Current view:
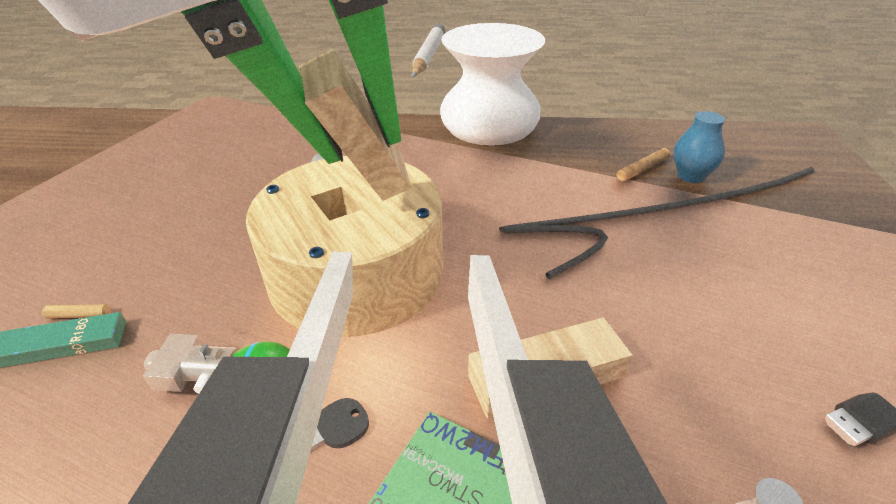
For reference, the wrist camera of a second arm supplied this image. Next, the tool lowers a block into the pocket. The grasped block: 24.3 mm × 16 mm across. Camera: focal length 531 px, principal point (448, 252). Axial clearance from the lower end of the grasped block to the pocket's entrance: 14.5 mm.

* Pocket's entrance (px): (335, 202)
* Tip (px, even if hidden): (393, 177)
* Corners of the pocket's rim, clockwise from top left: (310, 196), (341, 186), (362, 209), (329, 220)
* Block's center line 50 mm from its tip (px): (343, 108)
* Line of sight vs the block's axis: 46 degrees
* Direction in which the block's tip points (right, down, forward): [0.34, 0.47, 0.81]
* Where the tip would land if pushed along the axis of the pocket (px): (395, 201)
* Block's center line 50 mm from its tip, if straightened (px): (383, 80)

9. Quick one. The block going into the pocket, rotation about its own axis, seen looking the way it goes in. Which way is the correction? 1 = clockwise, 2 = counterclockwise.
2

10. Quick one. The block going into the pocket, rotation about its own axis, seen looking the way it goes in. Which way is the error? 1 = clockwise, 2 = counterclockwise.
1

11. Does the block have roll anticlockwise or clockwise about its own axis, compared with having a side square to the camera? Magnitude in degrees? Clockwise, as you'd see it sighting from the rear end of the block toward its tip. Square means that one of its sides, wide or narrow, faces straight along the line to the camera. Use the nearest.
Clockwise, 15 degrees

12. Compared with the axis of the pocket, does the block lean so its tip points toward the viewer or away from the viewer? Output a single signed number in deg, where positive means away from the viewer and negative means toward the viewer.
16

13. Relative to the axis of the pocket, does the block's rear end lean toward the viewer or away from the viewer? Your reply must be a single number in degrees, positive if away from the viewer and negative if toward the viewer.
-16

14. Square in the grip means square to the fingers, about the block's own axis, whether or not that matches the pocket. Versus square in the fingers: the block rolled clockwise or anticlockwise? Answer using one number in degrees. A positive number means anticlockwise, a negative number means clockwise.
1

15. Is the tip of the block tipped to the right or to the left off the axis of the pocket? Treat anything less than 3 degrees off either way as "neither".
Right

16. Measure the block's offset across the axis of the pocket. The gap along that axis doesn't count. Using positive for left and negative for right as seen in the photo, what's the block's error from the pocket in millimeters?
-30.5 mm
